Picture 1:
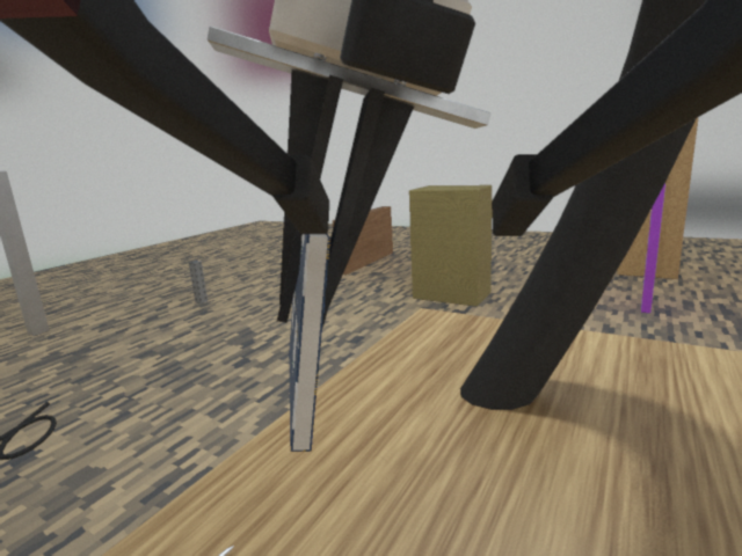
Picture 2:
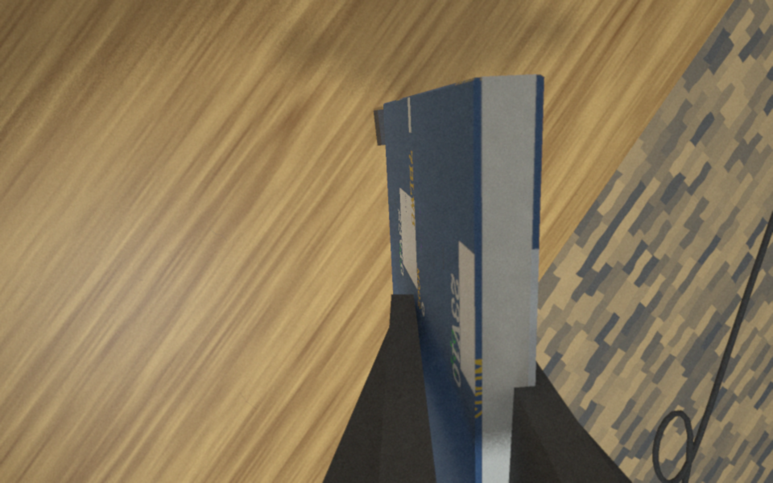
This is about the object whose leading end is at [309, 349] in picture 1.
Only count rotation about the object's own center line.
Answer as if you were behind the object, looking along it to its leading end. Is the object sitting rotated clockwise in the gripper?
Yes
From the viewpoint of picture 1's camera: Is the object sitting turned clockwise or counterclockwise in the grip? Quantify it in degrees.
Counterclockwise, 8°
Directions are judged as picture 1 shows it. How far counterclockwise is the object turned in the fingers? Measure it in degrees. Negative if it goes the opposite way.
8
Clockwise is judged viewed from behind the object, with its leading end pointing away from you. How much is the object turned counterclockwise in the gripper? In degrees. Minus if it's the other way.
-8
